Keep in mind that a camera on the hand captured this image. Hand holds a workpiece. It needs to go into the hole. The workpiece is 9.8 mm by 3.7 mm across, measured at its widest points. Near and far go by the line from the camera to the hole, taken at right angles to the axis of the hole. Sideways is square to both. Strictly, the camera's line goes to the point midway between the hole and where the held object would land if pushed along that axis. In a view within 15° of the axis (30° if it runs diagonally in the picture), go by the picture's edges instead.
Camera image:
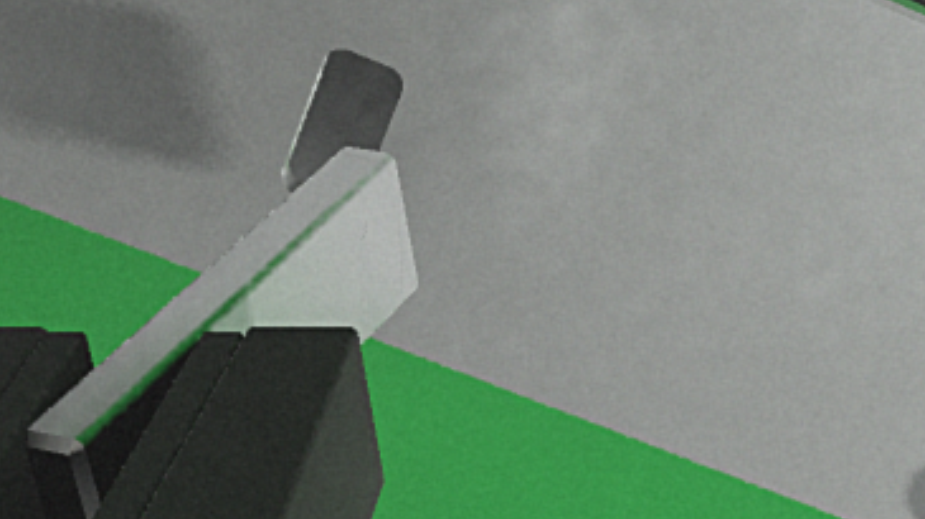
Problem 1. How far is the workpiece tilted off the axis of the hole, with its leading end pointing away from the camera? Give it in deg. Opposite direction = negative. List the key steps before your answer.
Leading end at (385, 214)
30 mm back along its center line: (74, 510)
If it were straight, that would be at (238, 494)
The difference has a component of 102.9 px away from the camera
At about 15.92 px/mm, that's 102.9 / 15.92 = 6.5 mm
Its back end leans asin(6.5 / 30) = 13° that way, so its leading end points toward the camera
Answer: -13
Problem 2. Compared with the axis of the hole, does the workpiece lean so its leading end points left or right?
Right
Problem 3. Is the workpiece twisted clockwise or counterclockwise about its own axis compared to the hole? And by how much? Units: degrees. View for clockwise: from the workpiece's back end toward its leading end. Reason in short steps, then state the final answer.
Across its leading end, its midline runs from (373, 153) to (396, 274)
Matched to the hole, that would run from (402, 164) to (368, 263)
So it's rolled about 26° counterclockwise
Answer: 26° counterclockwise
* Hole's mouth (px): (341, 131)
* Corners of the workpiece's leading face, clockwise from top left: (354, 150), (392, 156), (414, 277), (378, 271)
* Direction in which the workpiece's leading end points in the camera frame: [0.29, -0.50, 0.82]
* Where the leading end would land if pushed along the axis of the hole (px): (412, 163)
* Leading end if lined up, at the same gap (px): (311, 182)
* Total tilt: 18°
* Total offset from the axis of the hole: 4.7 mm
